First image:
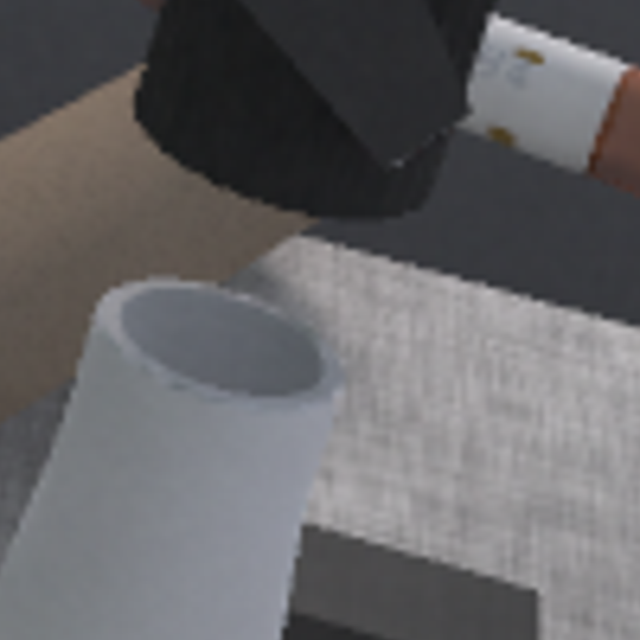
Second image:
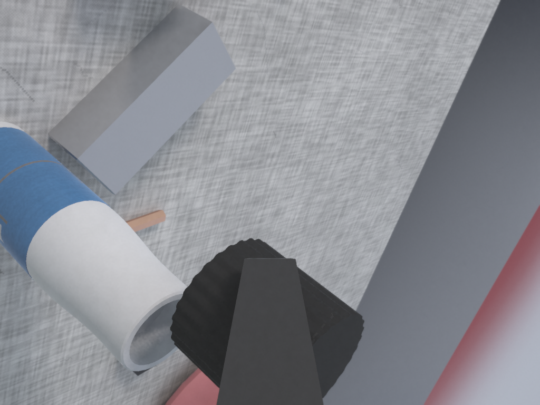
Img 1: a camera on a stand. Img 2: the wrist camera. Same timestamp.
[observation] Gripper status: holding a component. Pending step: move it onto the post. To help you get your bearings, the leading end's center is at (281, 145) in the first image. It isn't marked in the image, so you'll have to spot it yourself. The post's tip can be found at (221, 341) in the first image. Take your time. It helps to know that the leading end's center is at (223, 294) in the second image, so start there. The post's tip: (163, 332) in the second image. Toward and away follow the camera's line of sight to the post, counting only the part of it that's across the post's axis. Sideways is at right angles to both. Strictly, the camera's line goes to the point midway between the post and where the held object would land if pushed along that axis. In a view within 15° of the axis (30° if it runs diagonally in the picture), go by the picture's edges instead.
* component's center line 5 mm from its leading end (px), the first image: (296, 97)
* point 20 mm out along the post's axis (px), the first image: (281, 145)
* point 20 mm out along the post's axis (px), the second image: (220, 389)
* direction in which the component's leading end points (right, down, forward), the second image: [-0.71, -0.51, 0.49]
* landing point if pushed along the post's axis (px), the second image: (188, 264)
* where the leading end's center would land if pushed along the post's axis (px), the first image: (247, 254)
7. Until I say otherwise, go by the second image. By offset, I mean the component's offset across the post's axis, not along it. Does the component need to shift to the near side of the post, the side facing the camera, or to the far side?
far
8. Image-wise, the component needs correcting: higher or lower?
Lower
